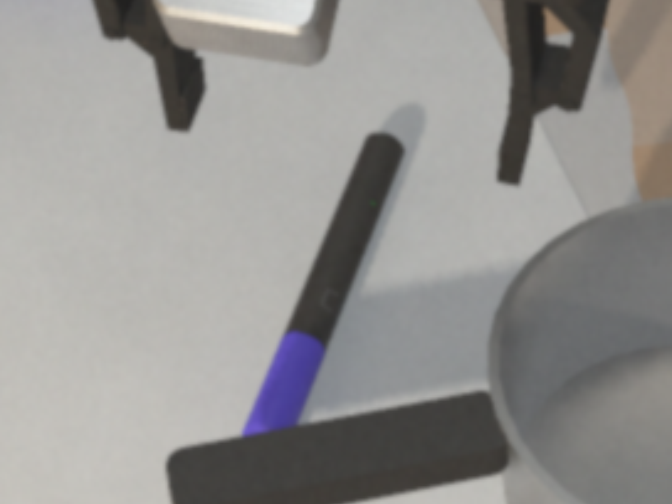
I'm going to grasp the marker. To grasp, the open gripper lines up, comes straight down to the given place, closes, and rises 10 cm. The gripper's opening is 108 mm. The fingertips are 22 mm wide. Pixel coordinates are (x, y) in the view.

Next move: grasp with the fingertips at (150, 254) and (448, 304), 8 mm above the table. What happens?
It's held firmly, and lifts cleanly.
